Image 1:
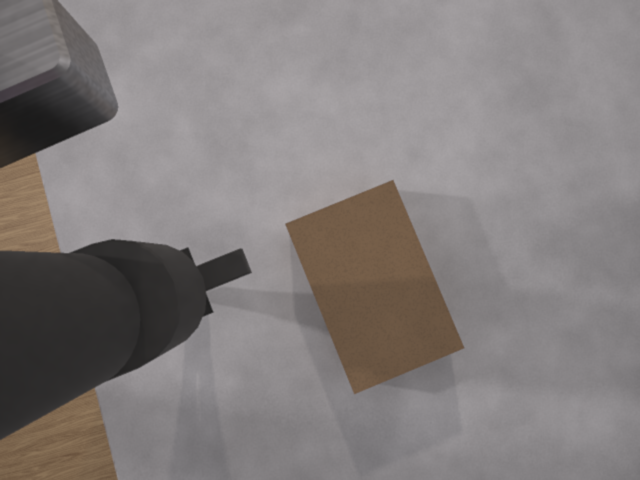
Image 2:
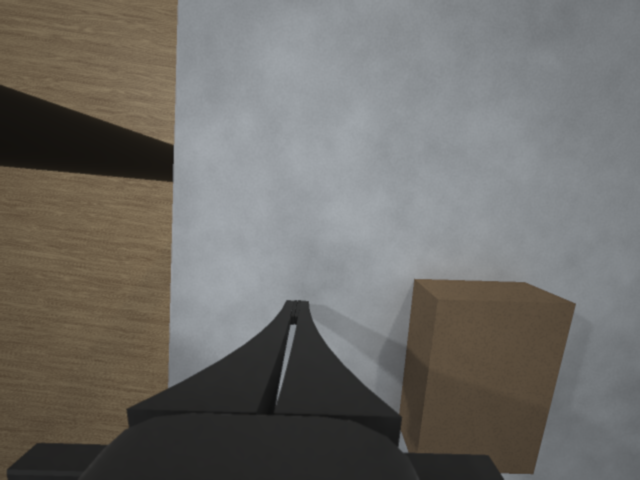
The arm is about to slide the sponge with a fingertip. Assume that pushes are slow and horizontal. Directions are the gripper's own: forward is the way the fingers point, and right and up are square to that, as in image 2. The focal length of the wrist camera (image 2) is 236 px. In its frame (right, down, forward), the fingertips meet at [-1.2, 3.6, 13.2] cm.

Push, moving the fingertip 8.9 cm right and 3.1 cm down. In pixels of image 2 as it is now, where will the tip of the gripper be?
[447, 358]

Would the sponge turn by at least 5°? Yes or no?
No

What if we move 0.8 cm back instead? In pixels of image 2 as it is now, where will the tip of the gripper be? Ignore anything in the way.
[296, 310]
